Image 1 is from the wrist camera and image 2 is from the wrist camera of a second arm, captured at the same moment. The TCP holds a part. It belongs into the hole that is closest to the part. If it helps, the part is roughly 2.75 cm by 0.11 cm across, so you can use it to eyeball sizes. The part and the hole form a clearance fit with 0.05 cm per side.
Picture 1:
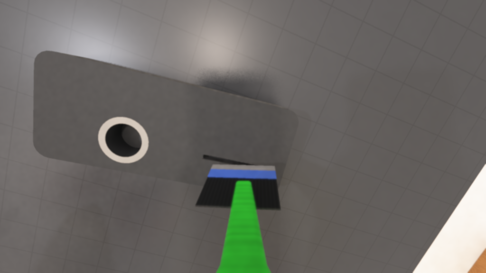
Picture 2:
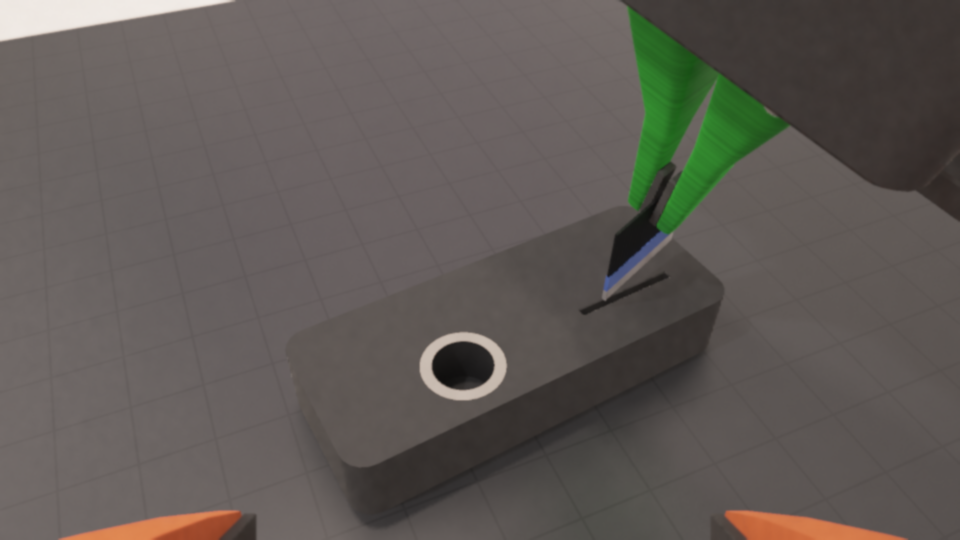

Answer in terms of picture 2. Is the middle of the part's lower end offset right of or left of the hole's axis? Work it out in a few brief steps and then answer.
Leading end at (637, 268), hole at (625, 292)
Gap along the axis ≈ 5.7 mm
Pushed straight in, it lands at (634, 283)
Its miss has a component of 7.0 px right
Scale that way ≈ 3.82 px/mm
Offset = 7.0 / 3.82 = 1.8 mm
Final answer: right

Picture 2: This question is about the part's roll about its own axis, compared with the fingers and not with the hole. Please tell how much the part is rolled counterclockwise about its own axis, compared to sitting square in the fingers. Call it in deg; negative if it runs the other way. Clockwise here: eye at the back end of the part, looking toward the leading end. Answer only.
1

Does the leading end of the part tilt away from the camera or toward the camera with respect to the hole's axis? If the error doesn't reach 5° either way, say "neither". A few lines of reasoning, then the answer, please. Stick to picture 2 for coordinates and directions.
Leading end at (637, 268)
20 mm back along its center line: (649, 220)
If it were straight, that would be at (648, 209)
The difference has a component of 9.7 px toward the camera
At about 2.58 px/mm, that's 9.7 / 2.58 = 3.8 mm
Its back end leans asin(3.8 / 20) = 11° that way, so its leading end points away from the camera
Final answer: away

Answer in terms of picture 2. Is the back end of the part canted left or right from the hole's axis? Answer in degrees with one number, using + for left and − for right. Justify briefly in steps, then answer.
Leading end at (637, 268)
20 mm back along its center line: (649, 220)
If it were straight, that would be at (648, 209)
The difference has a component of 2.2 px right
At about 4.17 px/mm, that's 2.2 / 4.17 = 0.5 mm
Its back end leans asin(0.5 / 20) = 1° that way, so its leading end points left
Final answer: -1

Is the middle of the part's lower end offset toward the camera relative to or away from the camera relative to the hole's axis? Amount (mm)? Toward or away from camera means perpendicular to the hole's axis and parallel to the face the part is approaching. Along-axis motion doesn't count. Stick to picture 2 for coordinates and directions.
away, 4.0 mm

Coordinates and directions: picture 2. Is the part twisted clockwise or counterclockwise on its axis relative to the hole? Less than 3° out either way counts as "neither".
counterclockwise

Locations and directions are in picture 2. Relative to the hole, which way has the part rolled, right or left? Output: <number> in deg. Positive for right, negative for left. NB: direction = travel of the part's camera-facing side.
14
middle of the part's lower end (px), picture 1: (243, 166)
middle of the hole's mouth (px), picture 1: (233, 162)
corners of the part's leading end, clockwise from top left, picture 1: (213, 164), (274, 166), (274, 168), (213, 166)
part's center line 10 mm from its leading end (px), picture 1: (241, 178)
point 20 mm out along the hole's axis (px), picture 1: (234, 182)
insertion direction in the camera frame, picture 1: [-0.08, -0.25, 0.97]
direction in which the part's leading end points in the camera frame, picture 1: [0.07, -0.36, 0.93]
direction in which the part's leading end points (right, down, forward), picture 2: [0.02, 0.58, 0.82]
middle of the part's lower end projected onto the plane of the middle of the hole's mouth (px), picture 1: (242, 161)
